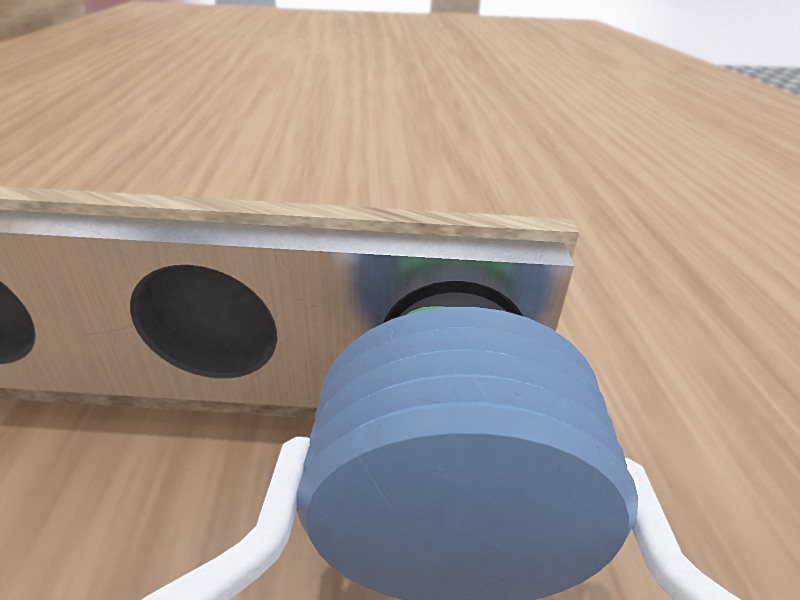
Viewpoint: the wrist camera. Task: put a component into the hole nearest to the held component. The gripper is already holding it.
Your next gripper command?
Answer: It's lined up and straight, so guide it straight in.
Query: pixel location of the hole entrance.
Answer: [453, 341]
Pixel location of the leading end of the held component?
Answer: [453, 344]
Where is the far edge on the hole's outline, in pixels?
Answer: [455, 390]
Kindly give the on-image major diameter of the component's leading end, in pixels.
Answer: 127
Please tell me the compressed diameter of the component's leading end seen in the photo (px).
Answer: 96
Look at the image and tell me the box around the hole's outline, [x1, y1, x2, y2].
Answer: [385, 284, 523, 390]
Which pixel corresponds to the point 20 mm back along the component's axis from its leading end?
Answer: [457, 410]
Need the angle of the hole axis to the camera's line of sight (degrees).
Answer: 41
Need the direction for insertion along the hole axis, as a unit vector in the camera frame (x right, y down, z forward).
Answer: [0.05, -0.58, 0.81]
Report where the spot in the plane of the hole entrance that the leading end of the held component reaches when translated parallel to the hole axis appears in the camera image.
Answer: [453, 342]
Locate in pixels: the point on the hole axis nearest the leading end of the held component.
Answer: [453, 343]
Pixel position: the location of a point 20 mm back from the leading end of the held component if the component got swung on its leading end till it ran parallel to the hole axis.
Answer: [457, 409]
